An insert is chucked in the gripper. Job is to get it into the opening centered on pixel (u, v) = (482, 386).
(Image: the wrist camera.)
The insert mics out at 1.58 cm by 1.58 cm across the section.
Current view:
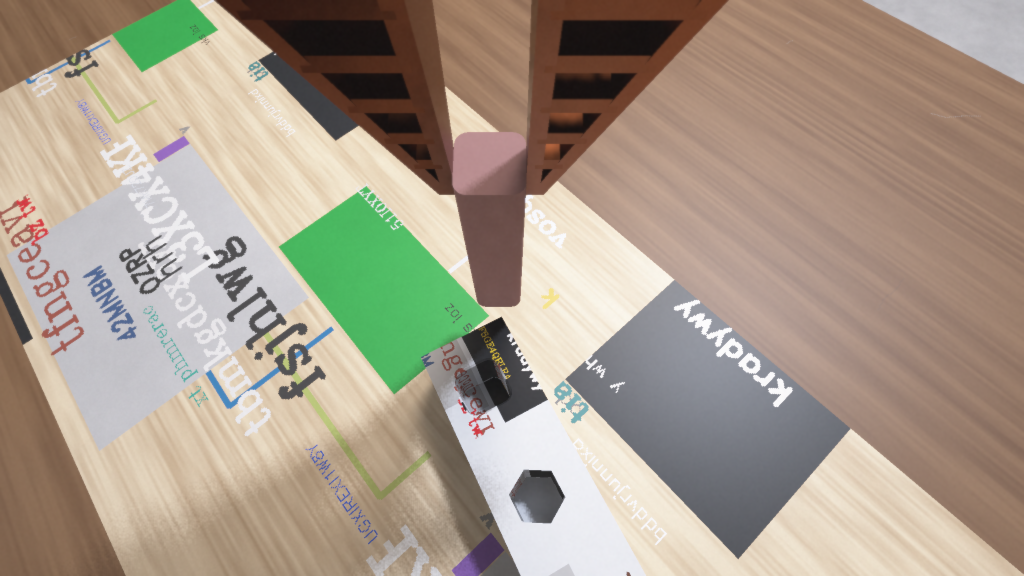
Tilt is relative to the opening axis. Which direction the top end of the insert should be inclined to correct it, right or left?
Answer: It should be inclined to the left.
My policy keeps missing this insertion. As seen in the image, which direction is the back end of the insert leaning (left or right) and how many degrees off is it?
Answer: Right, 2 degrees
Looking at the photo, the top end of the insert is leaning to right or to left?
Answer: right
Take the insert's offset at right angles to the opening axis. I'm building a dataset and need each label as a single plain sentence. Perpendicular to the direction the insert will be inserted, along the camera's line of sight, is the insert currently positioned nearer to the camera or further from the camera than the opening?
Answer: It is positioned further from the camera.
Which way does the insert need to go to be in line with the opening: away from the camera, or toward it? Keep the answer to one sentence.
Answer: It needs to go toward the camera.
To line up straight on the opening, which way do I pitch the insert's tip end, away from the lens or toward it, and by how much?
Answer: Toward the lens, 7°
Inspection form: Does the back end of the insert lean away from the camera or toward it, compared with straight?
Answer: The back end leans 7° toward the camera.
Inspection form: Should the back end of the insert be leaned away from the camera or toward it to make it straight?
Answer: The back end should be leaned 7° away from the camera.
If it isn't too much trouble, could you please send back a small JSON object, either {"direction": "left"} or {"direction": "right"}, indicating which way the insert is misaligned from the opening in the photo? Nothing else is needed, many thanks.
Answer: {"direction": "right"}
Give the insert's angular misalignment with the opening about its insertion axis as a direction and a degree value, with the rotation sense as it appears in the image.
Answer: clockwise 28 deg
